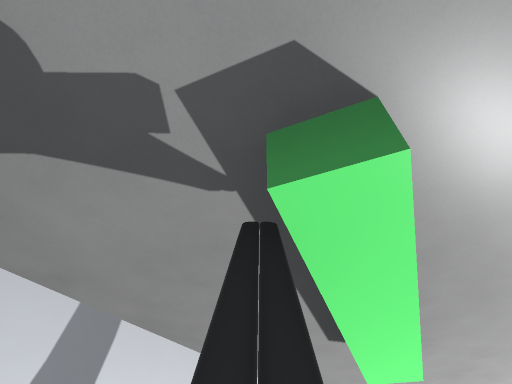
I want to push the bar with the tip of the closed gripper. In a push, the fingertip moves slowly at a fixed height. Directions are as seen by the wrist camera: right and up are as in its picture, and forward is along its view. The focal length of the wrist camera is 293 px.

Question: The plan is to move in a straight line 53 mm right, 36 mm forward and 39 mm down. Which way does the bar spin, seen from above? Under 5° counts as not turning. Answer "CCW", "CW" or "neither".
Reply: CW

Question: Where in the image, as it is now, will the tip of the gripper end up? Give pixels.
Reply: [368, 298]

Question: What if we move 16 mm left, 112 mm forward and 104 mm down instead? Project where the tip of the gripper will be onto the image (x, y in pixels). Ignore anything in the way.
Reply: [236, 348]
